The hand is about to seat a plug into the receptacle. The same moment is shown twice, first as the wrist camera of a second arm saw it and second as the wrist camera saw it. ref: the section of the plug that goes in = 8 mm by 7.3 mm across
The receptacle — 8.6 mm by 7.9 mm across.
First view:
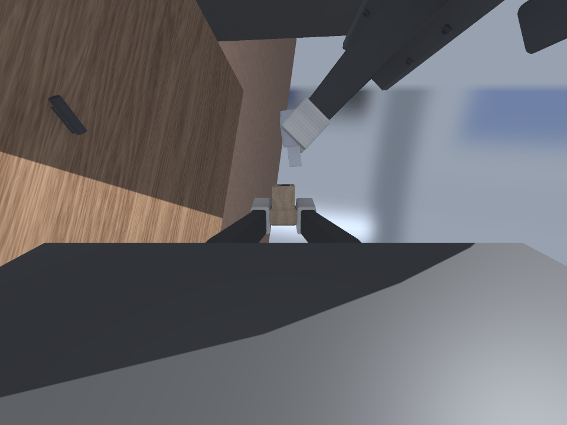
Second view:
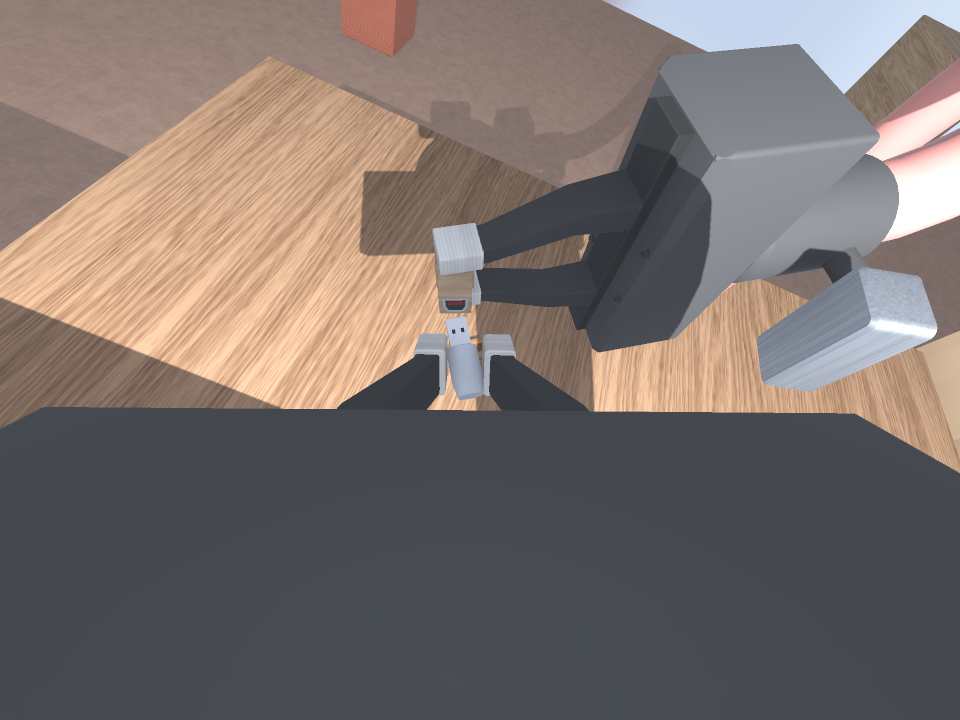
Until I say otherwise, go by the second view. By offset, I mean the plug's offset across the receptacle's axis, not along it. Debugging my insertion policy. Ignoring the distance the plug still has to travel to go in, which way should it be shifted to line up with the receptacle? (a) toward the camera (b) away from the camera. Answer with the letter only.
b
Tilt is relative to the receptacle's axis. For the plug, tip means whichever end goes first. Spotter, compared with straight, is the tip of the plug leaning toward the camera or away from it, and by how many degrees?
Toward the camera, 8°
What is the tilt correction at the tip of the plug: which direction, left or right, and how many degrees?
Right, 10°
